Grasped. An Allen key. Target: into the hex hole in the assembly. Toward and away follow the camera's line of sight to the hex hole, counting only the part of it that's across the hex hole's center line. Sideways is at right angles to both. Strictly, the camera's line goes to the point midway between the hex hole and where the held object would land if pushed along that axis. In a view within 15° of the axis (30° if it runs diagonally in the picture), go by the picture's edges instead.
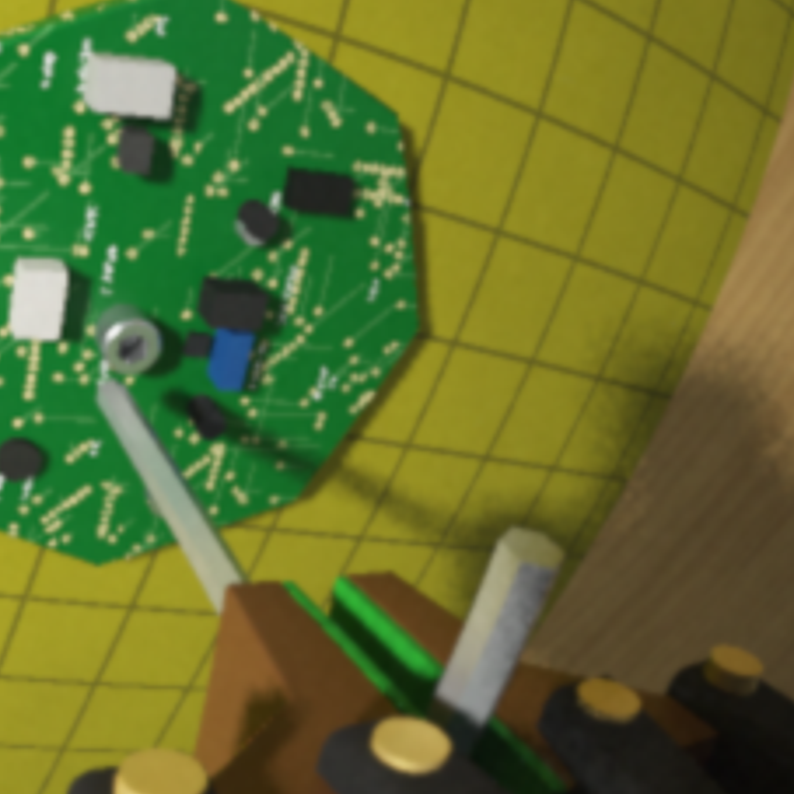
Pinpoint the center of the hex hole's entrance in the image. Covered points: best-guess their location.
(133, 349)
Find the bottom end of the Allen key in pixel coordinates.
(109, 392)
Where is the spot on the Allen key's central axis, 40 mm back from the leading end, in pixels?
(210, 555)
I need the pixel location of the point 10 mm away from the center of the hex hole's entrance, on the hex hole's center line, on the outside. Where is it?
(151, 382)
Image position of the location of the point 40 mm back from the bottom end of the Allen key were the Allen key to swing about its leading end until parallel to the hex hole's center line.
(194, 579)
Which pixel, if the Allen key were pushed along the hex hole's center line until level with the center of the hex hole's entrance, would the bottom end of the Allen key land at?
(98, 368)
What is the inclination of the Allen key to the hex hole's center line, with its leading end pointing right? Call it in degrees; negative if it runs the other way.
-4
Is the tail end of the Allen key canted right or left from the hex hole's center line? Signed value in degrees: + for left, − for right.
-4
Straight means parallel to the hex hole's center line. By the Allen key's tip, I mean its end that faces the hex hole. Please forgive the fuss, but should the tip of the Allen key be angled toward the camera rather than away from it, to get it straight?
Yes
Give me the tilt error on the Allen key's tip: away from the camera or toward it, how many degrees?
Away from the camera, 3°
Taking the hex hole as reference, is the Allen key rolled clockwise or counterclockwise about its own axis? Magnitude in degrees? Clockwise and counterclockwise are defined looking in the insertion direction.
Can't tell exactly from this view: probably between 11° clockwise and 21° counterclockwise. I'd look again from closer, or from another side.
